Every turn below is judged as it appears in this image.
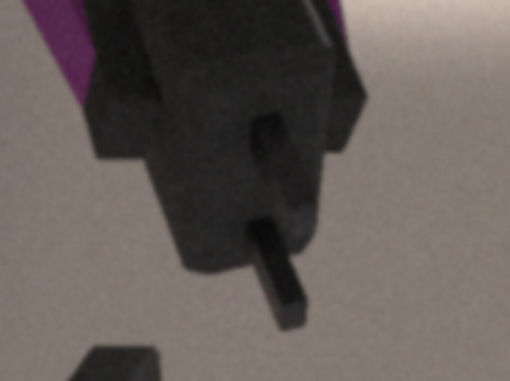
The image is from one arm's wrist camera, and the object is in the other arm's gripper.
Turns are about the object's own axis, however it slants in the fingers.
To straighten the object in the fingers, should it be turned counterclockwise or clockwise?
Clockwise
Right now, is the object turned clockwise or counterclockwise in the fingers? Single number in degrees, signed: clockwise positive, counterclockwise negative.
-12.1
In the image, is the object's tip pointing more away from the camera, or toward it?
Toward
